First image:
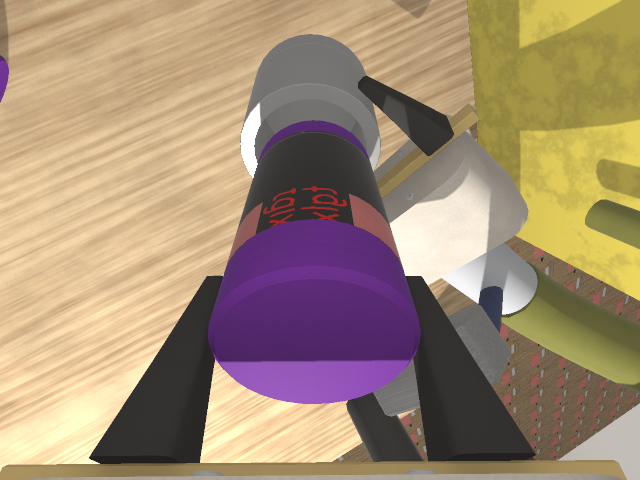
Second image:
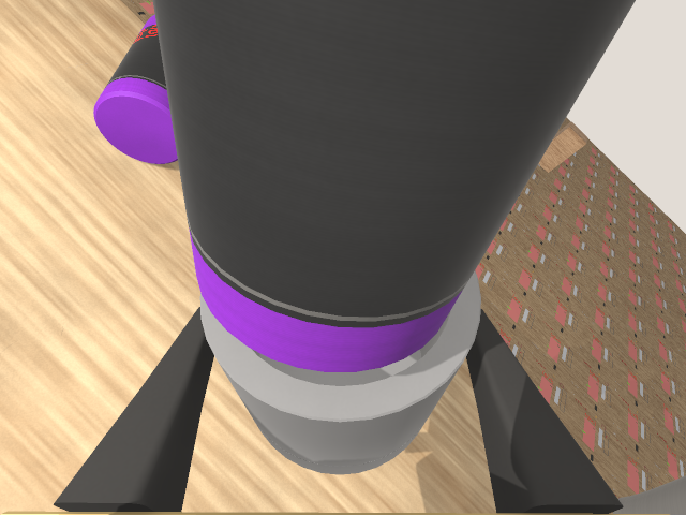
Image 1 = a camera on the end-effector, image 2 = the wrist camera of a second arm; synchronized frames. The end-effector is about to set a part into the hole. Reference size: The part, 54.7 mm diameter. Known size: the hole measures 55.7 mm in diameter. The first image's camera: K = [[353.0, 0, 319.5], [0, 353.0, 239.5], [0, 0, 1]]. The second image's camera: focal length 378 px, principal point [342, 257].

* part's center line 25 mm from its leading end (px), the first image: [314, 201]

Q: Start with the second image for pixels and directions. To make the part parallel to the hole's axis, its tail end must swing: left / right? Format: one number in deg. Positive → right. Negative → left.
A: -9

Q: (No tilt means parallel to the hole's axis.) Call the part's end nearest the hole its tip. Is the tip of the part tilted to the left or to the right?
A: The tip is tilted to the left.
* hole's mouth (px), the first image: [310, 153]
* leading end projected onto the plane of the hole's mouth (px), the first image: [314, 161]

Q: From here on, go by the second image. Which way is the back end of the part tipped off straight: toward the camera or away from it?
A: The back end is tipped away from the camera.

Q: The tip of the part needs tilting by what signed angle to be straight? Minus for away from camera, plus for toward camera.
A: -7°
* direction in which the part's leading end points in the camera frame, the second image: [-0.16, 0.70, 0.69]

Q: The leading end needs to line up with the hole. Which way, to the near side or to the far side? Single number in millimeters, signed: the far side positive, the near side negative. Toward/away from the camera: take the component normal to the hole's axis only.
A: +4.4

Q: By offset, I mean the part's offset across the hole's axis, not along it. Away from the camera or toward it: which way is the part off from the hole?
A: toward
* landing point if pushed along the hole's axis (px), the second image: [329, 291]
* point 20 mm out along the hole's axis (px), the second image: [341, 221]
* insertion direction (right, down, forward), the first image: [-0.01, -0.74, 0.67]
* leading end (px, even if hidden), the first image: [314, 175]
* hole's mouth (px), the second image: [341, 276]
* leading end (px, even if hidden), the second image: [328, 263]
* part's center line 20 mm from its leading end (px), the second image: [343, 188]
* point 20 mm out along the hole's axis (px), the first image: [310, 178]

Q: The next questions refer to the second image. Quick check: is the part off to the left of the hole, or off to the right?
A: It's off to the left.
